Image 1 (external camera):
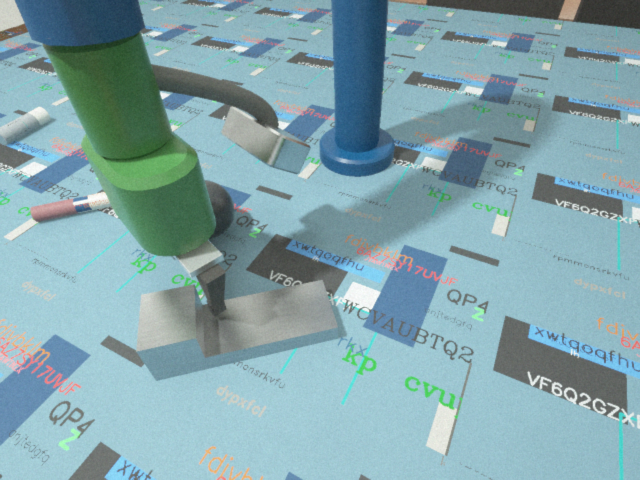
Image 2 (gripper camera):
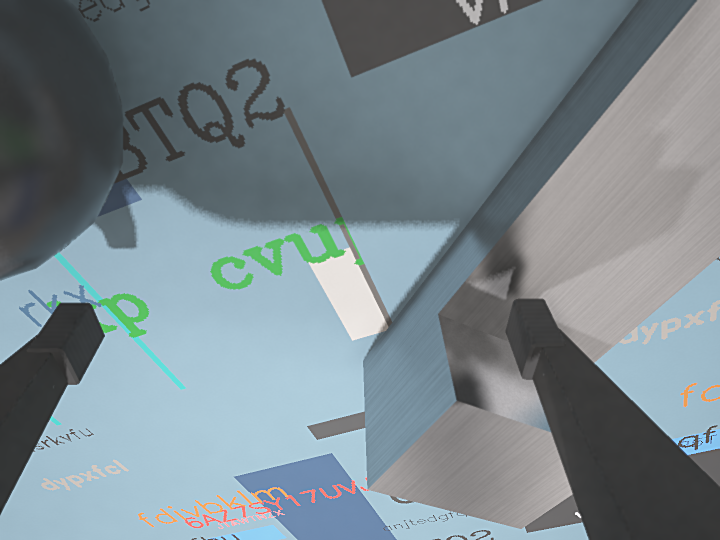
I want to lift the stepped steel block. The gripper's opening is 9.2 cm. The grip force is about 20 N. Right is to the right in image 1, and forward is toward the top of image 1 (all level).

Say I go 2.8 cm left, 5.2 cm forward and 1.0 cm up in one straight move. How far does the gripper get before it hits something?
All the way
